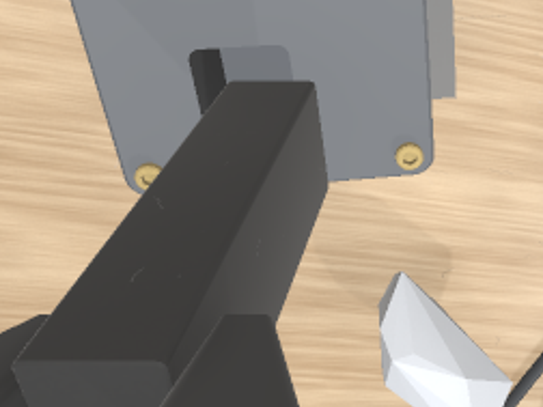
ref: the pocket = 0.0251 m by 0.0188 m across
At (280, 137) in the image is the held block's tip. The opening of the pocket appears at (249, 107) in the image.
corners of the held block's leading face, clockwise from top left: (227, 80), (315, 80), (329, 189), (248, 189)
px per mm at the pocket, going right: 5.3
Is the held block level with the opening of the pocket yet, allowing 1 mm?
no
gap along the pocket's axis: 13.9 mm
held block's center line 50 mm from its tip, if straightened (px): (264, 301)
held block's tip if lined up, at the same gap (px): (243, 139)
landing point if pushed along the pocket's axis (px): (283, 105)
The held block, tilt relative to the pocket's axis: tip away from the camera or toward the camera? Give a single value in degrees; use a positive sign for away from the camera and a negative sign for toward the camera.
0
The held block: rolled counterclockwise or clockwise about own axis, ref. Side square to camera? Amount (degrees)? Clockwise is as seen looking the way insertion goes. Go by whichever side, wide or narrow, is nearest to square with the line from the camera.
counterclockwise, 33°
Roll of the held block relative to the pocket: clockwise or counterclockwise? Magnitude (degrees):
0°
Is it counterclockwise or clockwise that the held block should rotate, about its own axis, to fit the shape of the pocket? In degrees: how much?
0°
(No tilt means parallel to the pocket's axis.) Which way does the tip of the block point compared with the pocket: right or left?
Right
